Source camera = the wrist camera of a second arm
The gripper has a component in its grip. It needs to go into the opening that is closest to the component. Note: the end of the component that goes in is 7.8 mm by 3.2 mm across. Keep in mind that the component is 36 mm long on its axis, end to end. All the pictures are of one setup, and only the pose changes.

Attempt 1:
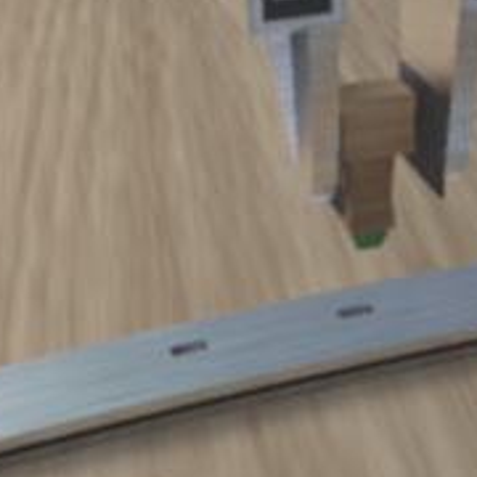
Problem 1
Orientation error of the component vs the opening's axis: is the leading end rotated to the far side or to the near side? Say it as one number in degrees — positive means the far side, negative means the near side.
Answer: -2.0
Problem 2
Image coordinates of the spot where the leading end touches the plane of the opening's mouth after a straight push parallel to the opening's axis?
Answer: [368, 332]

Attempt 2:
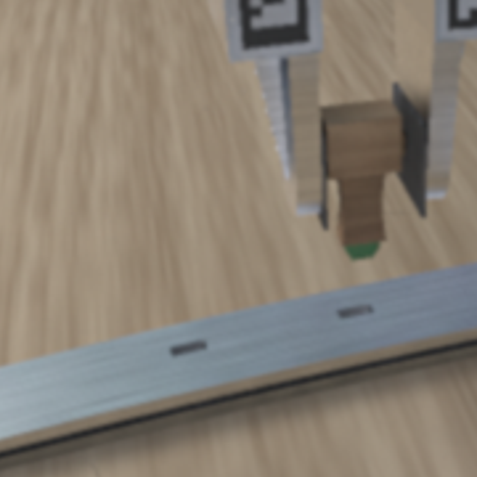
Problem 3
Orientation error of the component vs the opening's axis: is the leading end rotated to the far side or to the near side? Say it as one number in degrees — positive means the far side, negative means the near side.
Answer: 0.2
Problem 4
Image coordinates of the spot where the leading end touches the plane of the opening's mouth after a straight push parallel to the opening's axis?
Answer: [361, 309]

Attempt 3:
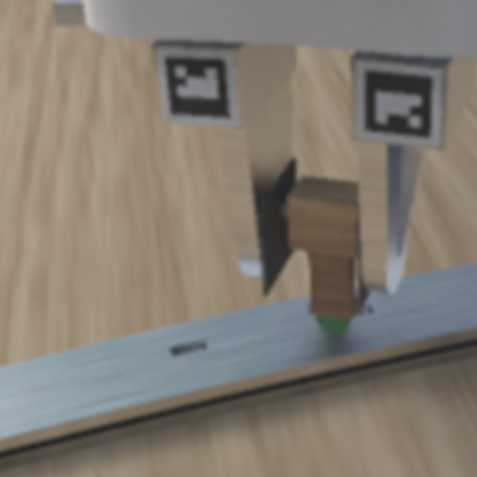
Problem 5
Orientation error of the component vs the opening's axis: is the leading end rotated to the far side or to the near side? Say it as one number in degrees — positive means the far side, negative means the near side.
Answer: 0.0
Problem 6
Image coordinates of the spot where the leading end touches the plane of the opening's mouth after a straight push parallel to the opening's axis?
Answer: [334, 329]

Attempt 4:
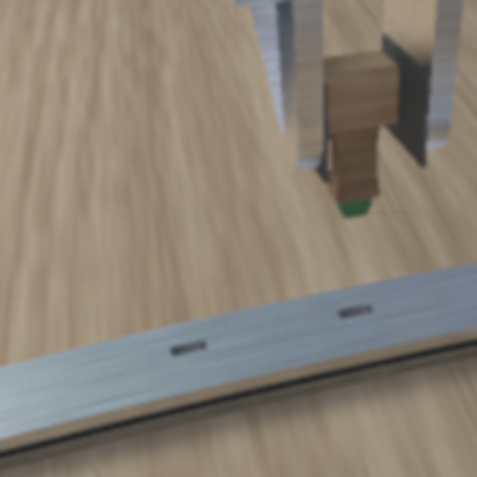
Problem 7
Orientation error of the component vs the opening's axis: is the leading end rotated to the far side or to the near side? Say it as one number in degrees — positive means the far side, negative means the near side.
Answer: 0.0
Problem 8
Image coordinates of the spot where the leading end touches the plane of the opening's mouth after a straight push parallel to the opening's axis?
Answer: [355, 311]
